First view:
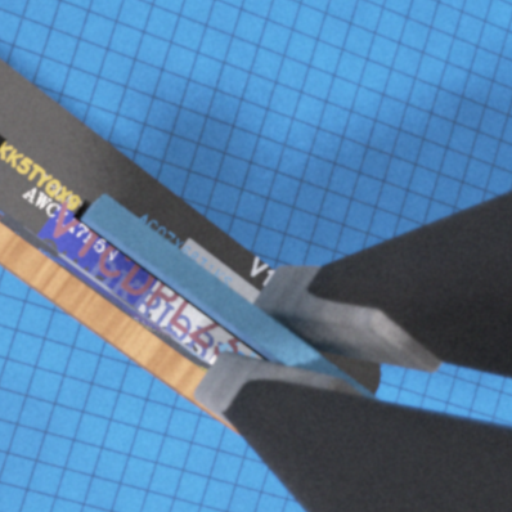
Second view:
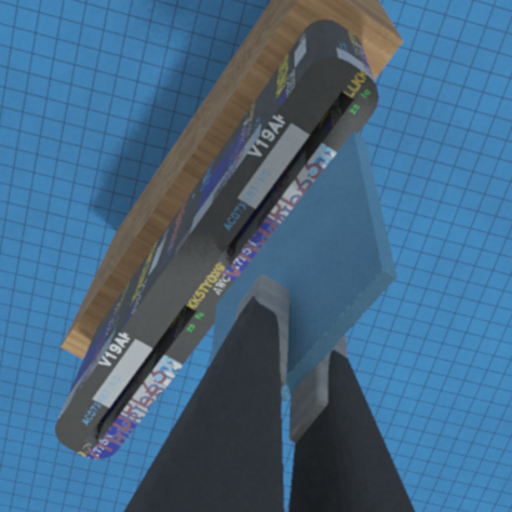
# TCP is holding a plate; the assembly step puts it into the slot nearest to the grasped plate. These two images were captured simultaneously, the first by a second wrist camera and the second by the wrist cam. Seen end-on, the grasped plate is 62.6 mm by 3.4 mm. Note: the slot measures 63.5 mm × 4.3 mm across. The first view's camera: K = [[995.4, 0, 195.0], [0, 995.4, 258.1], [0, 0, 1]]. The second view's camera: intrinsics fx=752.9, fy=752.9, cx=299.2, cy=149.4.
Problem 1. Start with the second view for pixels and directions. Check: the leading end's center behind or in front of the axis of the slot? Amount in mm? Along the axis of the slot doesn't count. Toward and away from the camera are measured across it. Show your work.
The second view: leading end at [286, 225], slot at [283, 183]
The first view: leading end at [232, 320], slot at [209, 305]
Let g be the gap along the axis, d the offset away from the second view's camera, and s the offset to the right in the second view
s ≈ 1.3 mm
In the second view it looks 10.8 mm out along the axis: 0.4 g + 0.92 d - 0.01 s = 10.8
In the first view it looks 4.5 mm out along the axis: 0.26 g - 0.95 d + 0.17 s = 4.5
Solving: g = 22.9 mm, d = 1.8 mm
=> 1.8 mm behind
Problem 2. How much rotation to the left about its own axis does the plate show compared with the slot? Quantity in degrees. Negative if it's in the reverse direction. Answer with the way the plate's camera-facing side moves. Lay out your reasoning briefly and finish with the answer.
Across its leading end, its midline runs from [281, 222] to [292, 228]
Matched to the slot, that would run from [281, 222] to [292, 228]
So it's rolled about 0°
=> 0
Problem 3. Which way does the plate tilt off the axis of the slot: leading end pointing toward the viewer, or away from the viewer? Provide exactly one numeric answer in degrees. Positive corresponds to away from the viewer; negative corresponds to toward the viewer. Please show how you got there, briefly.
If it were straight, the plate would be seen about 27° from end-on
It's seen about 33° from end-on
Its back end leans 33 - 27 = 6° away from the viewer, so its leading end points toward the viewer
=> -6
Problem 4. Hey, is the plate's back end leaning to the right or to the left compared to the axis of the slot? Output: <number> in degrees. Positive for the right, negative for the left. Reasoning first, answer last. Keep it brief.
Leading end at [286, 225]
50 mm back along its center line: [289, 363]
If it were straight, that would be at [284, 340]
The difference has a component of 6.2 px to the right
At about 5.08 px/mm, that's 6.2 / 5.08 = 1.2 mm
Its back end leans asin(1.2 / 50) = 1° that way, so its leading end points to the left
=> 1
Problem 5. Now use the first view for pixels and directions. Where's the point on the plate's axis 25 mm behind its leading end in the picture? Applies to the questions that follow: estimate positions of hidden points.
[260, 336]
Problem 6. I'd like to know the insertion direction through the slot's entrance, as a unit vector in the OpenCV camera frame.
[-0.24, -0.02, 0.97]
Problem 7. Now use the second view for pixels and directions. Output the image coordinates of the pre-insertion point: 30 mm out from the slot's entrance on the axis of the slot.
[281, 231]
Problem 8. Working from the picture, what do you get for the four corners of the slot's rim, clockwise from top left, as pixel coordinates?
[341, 90], [354, 99], [229, 267], [217, 260]
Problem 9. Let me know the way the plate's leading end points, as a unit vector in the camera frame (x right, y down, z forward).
[-0.03, -0.46, 0.89]
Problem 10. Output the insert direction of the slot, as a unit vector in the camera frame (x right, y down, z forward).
[-0.01, -0.36, 0.93]
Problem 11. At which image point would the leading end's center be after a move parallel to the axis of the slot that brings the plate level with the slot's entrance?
[287, 188]
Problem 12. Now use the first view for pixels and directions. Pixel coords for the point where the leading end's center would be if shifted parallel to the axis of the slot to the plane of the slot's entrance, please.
[200, 311]
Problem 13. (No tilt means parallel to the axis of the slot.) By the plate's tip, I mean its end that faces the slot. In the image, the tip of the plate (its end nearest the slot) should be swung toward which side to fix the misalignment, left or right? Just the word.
left
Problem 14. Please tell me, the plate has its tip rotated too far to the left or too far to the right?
Too far to the right.
